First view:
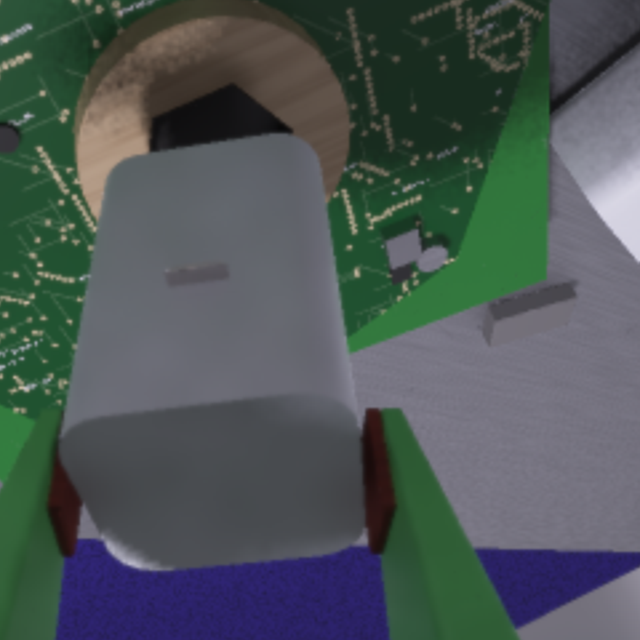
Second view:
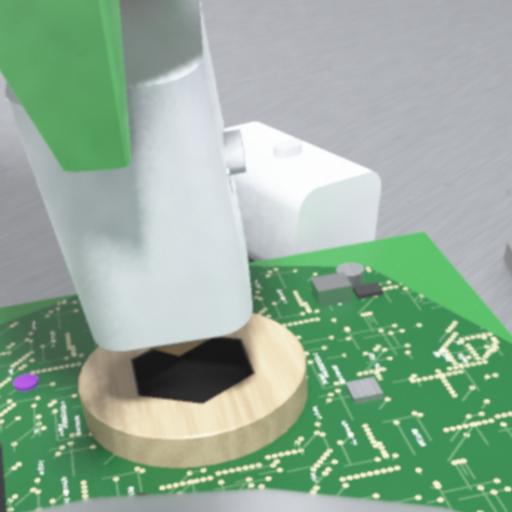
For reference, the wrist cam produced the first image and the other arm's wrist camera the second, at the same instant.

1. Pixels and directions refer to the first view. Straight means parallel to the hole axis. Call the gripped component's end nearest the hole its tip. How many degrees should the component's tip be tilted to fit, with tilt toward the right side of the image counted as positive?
-10°
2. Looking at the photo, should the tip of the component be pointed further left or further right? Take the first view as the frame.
It should be pointed further left.
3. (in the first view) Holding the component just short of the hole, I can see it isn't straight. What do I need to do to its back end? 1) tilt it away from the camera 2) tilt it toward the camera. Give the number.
1
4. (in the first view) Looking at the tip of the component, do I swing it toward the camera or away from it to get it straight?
Toward
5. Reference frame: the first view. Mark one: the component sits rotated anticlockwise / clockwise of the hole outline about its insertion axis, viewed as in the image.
clockwise
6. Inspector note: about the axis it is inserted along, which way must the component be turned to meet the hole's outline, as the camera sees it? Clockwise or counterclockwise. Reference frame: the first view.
counterclockwise
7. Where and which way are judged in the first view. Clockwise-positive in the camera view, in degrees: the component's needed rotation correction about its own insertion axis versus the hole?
-10°
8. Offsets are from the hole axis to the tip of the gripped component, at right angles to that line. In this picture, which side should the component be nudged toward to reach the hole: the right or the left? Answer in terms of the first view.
It should be nudged toward the right.
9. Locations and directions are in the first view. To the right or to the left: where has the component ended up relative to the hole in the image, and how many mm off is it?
To the left, 2.0 mm
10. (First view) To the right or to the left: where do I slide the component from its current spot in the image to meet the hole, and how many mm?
To the right, 2.0 mm
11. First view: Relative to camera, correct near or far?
Far
